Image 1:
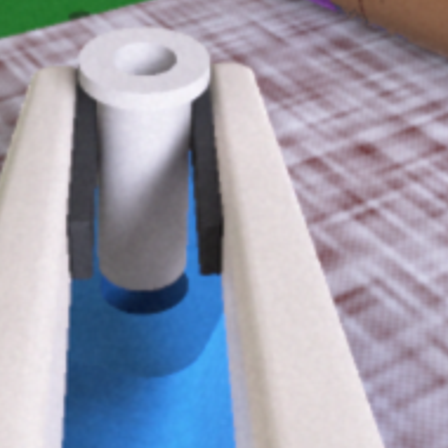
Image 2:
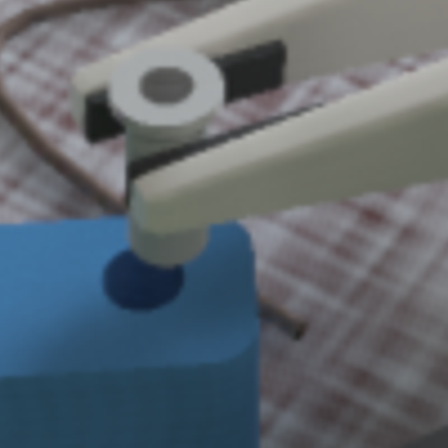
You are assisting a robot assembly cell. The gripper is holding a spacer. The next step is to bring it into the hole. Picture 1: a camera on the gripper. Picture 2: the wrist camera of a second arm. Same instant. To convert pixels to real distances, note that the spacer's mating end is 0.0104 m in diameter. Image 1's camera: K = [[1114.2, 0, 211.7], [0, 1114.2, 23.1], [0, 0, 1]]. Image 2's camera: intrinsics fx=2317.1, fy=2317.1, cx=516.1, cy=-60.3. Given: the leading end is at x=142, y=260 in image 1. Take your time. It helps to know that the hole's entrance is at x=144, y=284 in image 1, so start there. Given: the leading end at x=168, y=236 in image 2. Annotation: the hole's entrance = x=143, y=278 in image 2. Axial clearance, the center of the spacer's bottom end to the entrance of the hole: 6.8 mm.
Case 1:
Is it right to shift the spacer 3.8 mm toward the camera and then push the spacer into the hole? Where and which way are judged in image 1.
Not yet. That move goes the wrong way. Swing the spacer's top 2.1° away from the camera, pivoting on its leading end. Move the spacer 3.8 mm away from the camera. Then guide it straight in.
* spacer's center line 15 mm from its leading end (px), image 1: x=143, y=156
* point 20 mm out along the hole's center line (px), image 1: x=142, y=148
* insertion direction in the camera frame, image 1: [-0.01, 0.89, 0.45]
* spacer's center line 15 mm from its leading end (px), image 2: x=167, y=156
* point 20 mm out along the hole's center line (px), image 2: x=136, y=178
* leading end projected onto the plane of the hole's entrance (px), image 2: x=170, y=269
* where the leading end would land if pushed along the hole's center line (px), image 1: x=143, y=305
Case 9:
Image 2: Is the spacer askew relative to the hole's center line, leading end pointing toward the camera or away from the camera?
toward
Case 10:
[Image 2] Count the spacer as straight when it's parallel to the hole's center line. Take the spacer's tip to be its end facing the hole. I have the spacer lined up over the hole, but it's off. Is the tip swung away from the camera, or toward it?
Toward the camera.
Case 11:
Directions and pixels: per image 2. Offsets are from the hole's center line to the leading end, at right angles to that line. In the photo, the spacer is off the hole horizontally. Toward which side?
The right side
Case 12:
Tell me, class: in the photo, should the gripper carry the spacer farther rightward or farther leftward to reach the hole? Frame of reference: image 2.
It should carry it farther leftward.
